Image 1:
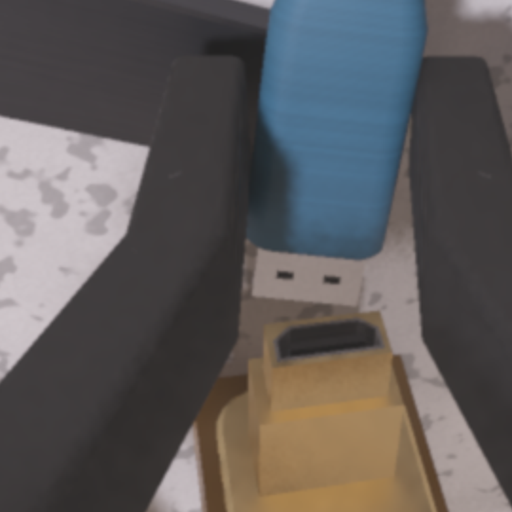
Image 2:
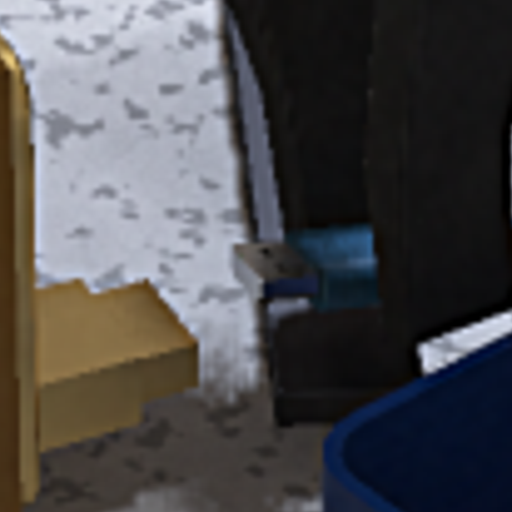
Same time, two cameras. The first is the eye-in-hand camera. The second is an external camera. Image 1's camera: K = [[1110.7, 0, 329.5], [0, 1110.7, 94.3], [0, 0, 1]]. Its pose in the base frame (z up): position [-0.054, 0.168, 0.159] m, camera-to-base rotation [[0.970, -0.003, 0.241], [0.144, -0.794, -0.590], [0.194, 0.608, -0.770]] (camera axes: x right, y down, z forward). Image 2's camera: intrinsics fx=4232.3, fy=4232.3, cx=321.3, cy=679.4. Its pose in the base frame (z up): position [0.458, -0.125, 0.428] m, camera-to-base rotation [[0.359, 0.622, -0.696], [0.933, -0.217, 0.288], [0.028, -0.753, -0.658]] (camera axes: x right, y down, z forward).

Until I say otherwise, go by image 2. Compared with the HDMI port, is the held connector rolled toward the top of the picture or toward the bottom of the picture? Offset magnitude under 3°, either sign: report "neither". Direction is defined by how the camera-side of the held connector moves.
up

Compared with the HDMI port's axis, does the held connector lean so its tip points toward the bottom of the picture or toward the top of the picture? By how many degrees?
9° up

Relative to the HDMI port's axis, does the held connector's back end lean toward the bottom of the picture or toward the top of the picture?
down

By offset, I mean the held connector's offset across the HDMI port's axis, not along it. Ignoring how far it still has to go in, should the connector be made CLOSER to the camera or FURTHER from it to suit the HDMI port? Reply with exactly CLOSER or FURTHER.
CLOSER

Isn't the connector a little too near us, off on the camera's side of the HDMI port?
No
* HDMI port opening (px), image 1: (327, 338)
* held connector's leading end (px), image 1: (304, 291)
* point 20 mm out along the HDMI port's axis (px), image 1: (333, 240)
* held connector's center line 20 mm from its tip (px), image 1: (324, 169)
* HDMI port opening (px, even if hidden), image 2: (172, 332)
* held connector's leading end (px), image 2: (245, 276)
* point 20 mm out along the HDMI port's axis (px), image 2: (294, 299)
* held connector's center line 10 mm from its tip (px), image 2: (308, 270)
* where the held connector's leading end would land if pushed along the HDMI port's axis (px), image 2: (160, 300)
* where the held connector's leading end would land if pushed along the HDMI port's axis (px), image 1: (301, 358)

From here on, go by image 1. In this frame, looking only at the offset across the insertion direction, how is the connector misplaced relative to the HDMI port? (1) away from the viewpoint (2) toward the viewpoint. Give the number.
2

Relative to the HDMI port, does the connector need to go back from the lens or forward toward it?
Back from the lens, 4 mm.

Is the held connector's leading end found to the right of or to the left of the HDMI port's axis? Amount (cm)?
0.4 cm left

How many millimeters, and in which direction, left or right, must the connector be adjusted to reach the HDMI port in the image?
4 mm, right
